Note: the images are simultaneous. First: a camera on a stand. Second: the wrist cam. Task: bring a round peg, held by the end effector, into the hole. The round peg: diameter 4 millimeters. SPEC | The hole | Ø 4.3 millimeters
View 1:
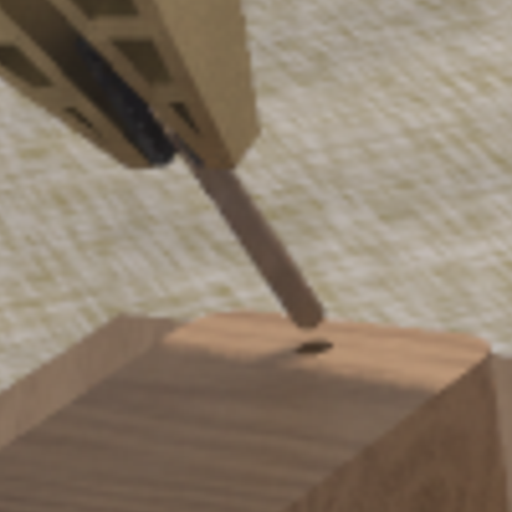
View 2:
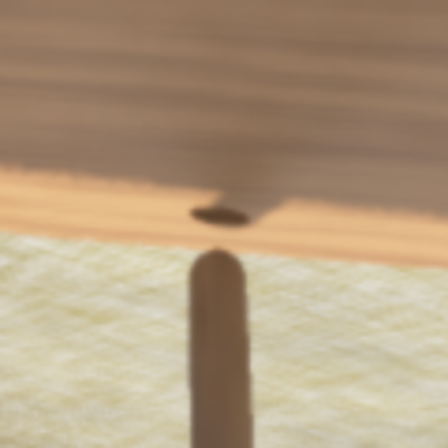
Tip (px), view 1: [315, 325]
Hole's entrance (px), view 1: [313, 348]
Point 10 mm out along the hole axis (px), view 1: [302, 266]
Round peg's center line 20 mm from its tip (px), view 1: [230, 197]
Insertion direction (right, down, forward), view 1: [0.07, 0.90, 0.43]
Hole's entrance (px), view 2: [219, 216]
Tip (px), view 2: [216, 256]
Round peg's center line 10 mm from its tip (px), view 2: [220, 384]
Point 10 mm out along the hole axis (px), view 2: [202, 369]
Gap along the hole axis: 2 mm
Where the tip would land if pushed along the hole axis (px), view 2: [220, 220]
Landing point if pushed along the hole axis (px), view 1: [318, 345]

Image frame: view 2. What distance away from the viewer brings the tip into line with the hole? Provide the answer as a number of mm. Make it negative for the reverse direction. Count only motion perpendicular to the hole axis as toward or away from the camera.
-1

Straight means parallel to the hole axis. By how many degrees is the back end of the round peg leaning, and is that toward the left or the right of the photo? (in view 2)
6.5°, toward the right.

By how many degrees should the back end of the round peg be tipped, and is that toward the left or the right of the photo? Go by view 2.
6.5°, toward the left.

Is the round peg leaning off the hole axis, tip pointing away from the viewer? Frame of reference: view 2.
Yes

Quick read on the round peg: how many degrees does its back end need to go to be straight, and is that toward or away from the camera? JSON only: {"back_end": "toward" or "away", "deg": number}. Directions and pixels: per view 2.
{"back_end": "away", "deg": 24.8}
